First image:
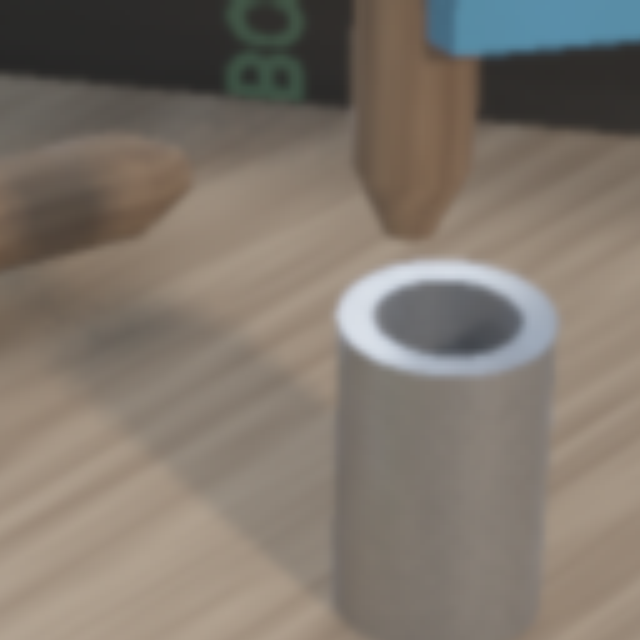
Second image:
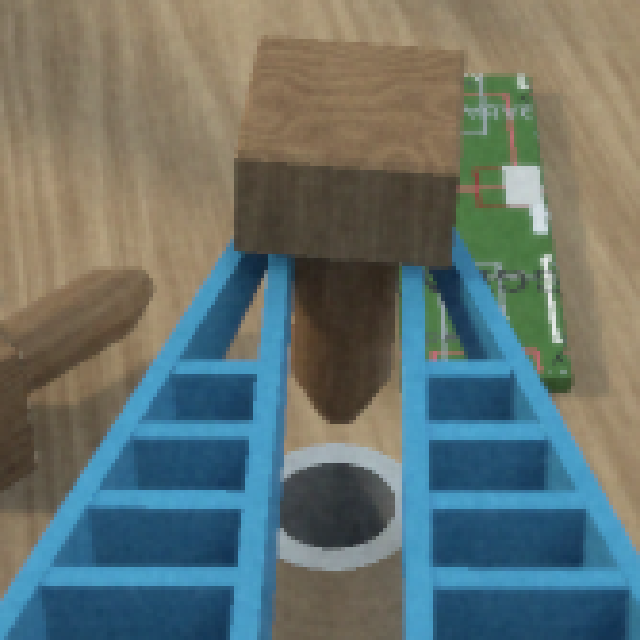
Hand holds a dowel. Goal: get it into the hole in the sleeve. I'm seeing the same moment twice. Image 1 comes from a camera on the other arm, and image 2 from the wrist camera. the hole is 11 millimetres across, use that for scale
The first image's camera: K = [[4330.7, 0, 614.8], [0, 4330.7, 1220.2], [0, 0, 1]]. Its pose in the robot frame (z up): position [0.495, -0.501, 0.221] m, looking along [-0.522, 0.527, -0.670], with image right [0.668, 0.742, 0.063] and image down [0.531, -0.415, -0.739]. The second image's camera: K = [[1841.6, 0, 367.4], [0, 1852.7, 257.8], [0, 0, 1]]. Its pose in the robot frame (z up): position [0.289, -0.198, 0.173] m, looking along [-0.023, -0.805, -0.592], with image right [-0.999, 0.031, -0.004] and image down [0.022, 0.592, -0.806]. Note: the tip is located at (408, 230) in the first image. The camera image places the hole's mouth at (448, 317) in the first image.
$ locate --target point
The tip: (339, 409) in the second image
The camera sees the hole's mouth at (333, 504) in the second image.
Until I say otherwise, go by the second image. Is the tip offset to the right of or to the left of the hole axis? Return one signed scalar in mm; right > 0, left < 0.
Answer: 0.6
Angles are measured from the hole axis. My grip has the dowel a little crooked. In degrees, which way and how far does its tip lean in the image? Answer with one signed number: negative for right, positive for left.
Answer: 3°
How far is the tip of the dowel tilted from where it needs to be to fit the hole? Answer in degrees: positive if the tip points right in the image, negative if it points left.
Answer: -3°
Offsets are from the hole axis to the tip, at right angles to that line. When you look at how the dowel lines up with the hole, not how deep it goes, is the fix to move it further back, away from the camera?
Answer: No
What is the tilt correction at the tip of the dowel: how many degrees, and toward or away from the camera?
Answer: 3° toward the camera
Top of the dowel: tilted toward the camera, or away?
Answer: Toward
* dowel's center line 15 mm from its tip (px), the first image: (416, 28)
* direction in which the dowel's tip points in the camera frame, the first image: [-0.07, 0.78, 0.62]
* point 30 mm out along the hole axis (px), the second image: (328, 227)
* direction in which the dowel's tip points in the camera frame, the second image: [-0.05, 0.77, 0.63]
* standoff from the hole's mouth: 8.0 mm
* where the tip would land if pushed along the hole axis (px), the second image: (340, 477)
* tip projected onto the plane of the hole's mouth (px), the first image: (405, 329)
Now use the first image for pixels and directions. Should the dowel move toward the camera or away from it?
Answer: away
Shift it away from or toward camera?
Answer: Away
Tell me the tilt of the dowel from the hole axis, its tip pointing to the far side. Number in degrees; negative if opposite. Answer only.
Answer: -4
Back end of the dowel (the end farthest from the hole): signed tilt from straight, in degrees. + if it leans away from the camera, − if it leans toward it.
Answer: 4°
